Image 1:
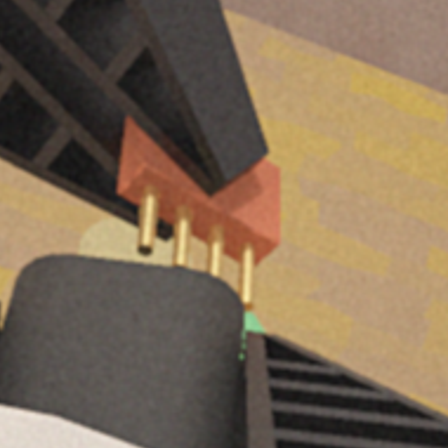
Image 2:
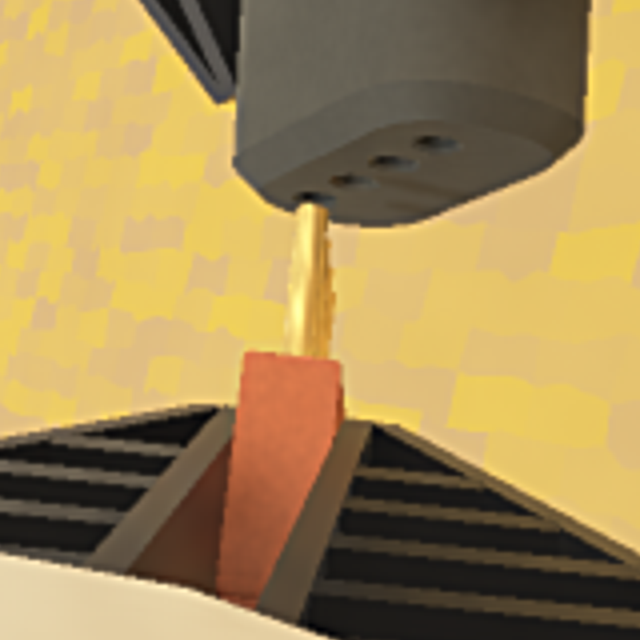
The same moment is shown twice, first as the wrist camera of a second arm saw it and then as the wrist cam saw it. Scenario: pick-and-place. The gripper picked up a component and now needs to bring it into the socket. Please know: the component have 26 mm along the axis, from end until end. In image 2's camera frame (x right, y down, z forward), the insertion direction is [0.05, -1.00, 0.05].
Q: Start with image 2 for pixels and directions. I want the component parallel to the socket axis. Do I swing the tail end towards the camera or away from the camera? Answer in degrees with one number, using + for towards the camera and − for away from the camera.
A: -5

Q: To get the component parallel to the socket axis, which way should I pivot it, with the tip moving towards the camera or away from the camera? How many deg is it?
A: Towards, 5°

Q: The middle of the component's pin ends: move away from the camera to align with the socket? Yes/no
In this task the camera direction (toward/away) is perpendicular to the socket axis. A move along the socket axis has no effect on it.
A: No

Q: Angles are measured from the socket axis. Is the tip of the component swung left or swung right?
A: It's swung right.

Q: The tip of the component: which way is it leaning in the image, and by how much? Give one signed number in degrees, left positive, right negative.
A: -3°

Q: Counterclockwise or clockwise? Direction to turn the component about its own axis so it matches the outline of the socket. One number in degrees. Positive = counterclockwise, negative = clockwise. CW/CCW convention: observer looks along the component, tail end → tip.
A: -32

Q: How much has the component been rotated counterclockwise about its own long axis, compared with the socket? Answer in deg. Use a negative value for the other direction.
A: 32
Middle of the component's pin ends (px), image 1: (196, 279)
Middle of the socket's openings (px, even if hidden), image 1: (135, 292)
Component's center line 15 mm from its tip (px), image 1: (201, 197)
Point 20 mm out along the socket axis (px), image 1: (154, 194)
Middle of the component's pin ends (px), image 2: (317, 254)
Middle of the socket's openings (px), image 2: (373, 173)
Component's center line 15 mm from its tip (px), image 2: (293, 466)
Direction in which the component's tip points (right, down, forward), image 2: [0.09, -0.98, 0.15]
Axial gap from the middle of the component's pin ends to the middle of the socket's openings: 4 mm
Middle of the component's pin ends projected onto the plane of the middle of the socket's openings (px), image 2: (321, 198)
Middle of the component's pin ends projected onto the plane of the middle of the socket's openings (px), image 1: (193, 299)

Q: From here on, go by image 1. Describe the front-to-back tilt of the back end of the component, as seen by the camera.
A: Leaning toward the camera

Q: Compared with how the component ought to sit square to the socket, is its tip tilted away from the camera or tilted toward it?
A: Away from the camera
